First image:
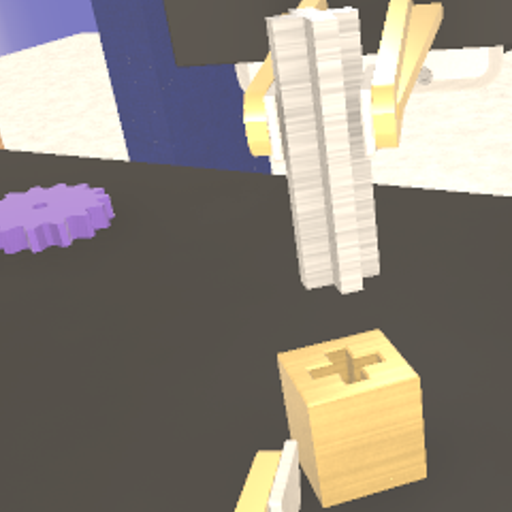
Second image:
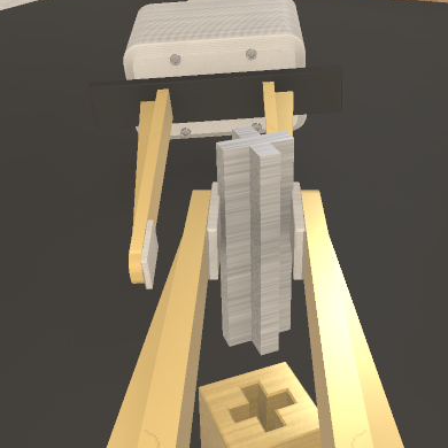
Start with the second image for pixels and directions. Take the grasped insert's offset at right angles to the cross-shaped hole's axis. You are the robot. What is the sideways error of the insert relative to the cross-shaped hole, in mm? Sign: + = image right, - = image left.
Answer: -1.4 mm
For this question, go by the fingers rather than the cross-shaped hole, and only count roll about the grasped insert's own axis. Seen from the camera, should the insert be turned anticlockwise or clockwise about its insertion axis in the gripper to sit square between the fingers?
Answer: Clockwise
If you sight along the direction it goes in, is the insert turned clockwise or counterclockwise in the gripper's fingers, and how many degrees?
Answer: Counterclockwise, 23 degrees
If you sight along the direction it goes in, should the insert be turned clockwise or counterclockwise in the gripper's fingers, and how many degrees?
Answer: Clockwise, 23 degrees
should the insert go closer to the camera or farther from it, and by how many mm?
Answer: closer to the camera, 1.7 mm
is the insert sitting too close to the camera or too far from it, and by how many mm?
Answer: too far from the camera, 1.7 mm
